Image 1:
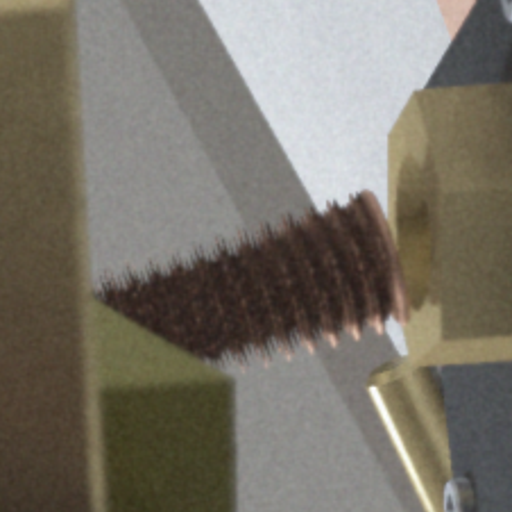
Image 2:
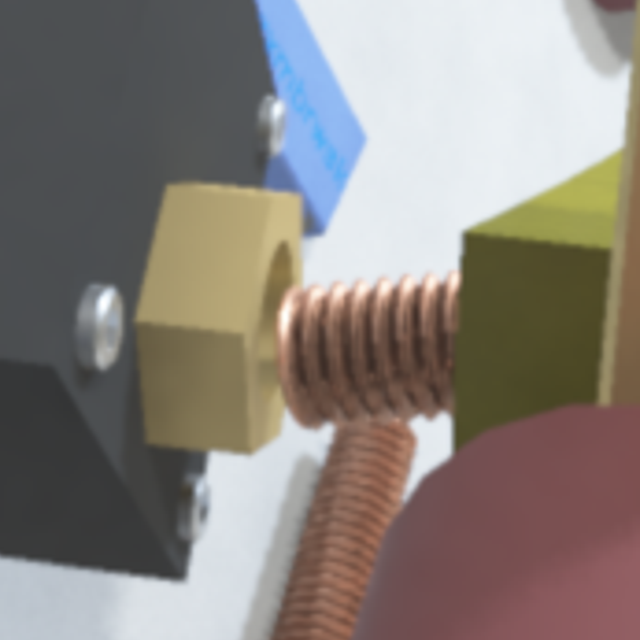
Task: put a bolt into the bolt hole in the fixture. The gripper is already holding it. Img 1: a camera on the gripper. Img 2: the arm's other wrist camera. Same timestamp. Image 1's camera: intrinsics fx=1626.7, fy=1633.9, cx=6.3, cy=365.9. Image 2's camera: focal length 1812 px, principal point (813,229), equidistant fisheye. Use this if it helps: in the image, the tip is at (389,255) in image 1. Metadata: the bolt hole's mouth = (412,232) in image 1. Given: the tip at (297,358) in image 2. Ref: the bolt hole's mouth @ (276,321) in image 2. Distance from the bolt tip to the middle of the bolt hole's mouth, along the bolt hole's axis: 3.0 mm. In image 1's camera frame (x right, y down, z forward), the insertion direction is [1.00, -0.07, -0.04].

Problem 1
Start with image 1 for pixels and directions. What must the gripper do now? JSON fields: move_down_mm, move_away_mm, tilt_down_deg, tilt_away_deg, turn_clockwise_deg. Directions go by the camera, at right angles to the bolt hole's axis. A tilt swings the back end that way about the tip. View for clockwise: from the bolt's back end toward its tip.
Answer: {"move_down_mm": -1.8, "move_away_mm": 4.9, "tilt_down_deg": -13, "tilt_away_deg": -4, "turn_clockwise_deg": 0}
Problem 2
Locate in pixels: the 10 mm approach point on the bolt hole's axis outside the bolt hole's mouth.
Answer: (293,240)
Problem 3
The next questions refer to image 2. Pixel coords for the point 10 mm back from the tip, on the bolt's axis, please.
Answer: (416,347)
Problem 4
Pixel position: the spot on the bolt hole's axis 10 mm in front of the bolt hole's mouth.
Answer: (393,333)
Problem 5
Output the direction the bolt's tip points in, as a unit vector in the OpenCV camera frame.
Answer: [-0.99, 0.10, 0.03]
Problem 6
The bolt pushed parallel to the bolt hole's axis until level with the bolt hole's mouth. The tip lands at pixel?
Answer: (262,354)
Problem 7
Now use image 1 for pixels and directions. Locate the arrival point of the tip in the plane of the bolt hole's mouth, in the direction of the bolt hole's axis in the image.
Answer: (426,252)
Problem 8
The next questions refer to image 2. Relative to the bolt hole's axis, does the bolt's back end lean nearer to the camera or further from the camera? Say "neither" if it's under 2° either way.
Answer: nearer
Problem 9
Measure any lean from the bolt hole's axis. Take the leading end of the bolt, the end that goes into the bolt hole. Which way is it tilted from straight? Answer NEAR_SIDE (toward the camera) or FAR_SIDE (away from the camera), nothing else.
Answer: FAR_SIDE
